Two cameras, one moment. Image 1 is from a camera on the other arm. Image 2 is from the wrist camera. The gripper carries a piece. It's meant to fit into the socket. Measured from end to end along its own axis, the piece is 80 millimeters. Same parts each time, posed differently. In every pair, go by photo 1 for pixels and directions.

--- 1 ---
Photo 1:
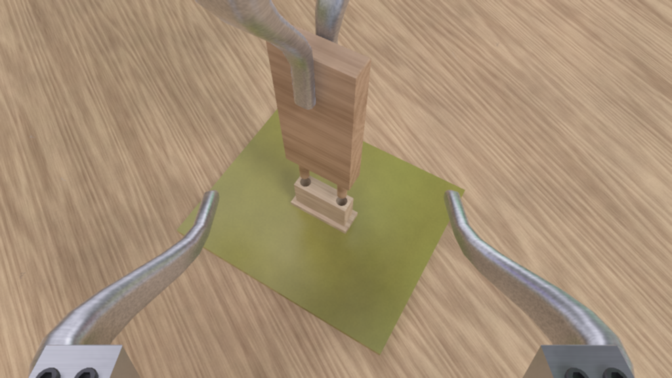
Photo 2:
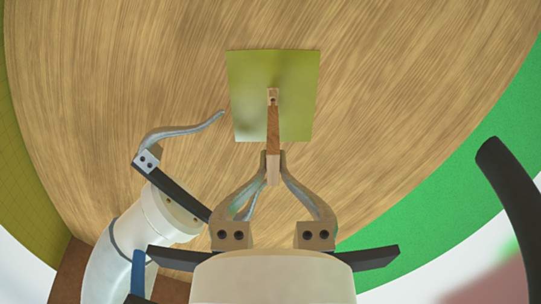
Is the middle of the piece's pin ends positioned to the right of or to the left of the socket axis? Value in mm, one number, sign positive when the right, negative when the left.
0.0
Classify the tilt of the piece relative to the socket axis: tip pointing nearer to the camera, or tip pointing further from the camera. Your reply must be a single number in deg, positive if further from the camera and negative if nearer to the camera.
0.0
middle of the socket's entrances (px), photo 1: [323, 191]
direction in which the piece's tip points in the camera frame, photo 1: [0.00, 0.48, 0.88]
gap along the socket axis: 5.8 mm

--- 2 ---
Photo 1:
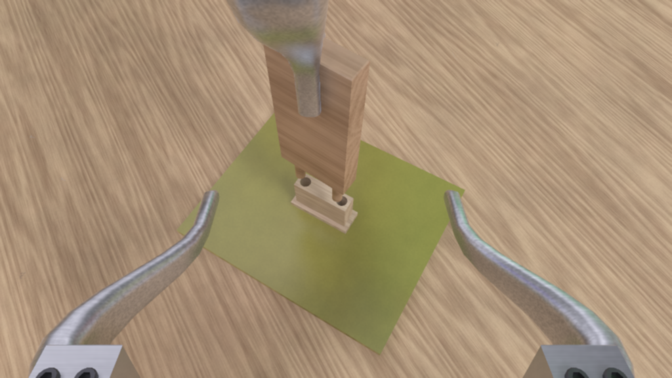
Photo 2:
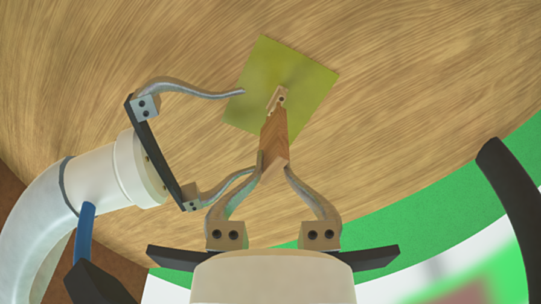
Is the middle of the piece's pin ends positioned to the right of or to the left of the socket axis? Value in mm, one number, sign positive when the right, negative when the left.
-2.0
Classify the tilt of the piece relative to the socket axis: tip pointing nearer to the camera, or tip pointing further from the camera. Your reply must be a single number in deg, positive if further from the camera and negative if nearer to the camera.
0.7
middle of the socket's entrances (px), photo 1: [323, 191]
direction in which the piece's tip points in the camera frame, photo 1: [-0.01, 0.47, 0.88]
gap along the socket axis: 10.6 mm
